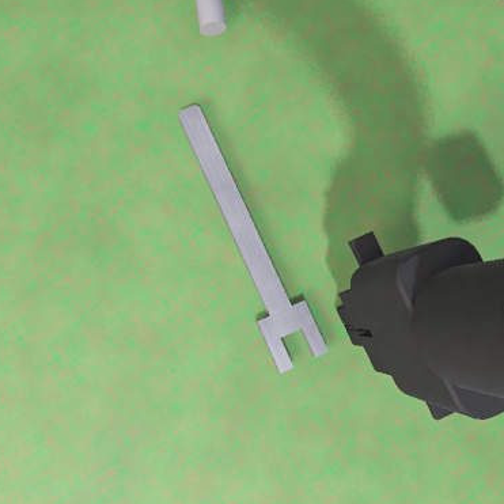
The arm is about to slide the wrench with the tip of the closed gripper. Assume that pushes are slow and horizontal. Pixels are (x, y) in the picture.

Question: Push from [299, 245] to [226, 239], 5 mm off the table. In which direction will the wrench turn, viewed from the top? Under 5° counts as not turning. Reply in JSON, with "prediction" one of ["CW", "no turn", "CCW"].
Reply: {"prediction": "no turn"}
